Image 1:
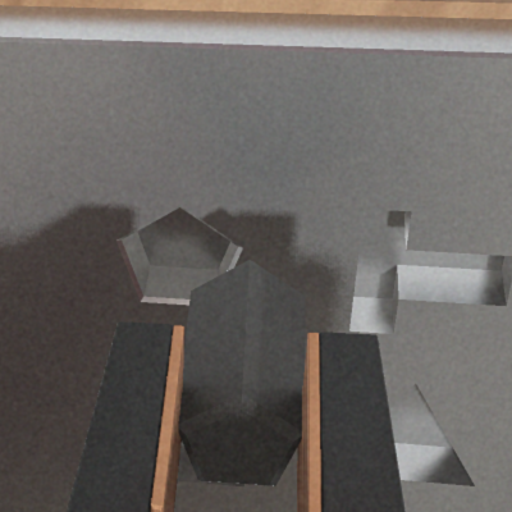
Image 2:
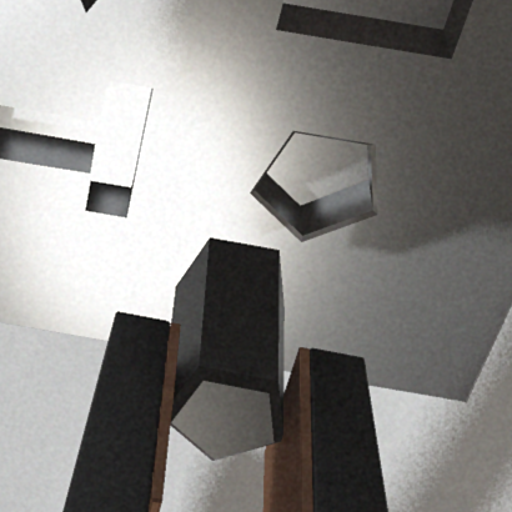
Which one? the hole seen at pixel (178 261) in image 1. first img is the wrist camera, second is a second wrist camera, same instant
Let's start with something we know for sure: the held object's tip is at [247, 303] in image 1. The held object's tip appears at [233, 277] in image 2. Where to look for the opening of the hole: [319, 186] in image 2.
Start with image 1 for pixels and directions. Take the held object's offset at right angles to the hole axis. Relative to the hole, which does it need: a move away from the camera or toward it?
away

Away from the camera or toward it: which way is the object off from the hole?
toward

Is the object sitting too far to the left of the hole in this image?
No

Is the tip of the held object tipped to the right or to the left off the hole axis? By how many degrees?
left, 2 deg

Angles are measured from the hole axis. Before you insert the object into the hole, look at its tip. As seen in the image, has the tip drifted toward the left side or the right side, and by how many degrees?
The left side, 2 degrees

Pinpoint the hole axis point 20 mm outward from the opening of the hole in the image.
[163, 345]

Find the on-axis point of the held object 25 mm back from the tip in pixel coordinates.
[239, 429]

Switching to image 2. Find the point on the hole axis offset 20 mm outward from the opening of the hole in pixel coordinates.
[326, 269]

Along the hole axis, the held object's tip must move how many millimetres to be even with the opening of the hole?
17.0 mm

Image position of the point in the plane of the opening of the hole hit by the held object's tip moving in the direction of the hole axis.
[234, 207]

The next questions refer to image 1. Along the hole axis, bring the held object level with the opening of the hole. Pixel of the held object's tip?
[255, 232]

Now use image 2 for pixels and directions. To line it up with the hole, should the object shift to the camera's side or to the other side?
the camera's side

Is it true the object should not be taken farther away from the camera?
Yes

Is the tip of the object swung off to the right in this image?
Yes.

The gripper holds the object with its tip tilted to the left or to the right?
The tip is tilted to the right.
